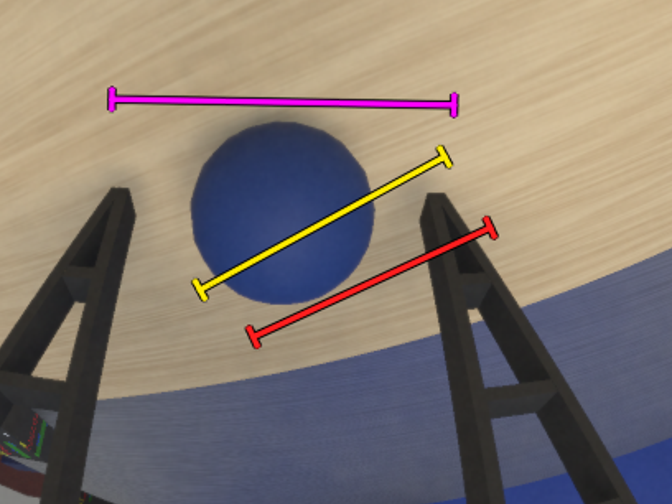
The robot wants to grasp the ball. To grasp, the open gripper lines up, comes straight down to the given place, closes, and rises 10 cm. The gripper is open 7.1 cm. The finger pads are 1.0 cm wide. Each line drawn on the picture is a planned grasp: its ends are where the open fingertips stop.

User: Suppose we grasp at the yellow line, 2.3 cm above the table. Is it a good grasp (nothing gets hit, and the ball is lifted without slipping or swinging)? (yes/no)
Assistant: yes
